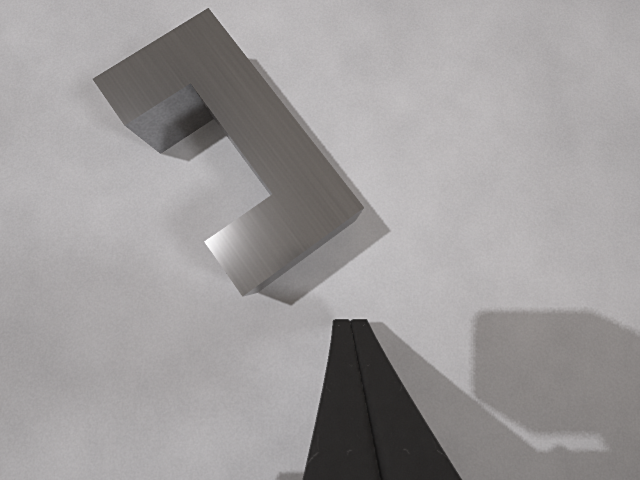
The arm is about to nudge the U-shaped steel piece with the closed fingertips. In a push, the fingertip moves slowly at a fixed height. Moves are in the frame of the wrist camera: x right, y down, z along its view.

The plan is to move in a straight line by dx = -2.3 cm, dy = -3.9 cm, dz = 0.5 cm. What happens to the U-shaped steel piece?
It slides along with almost no turn.

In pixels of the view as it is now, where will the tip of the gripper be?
(280, 209)

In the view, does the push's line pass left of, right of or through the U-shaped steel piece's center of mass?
Through it

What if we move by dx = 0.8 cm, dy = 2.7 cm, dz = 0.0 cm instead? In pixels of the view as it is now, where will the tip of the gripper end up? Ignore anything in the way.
(374, 411)

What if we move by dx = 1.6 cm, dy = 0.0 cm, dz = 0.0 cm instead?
(399, 328)
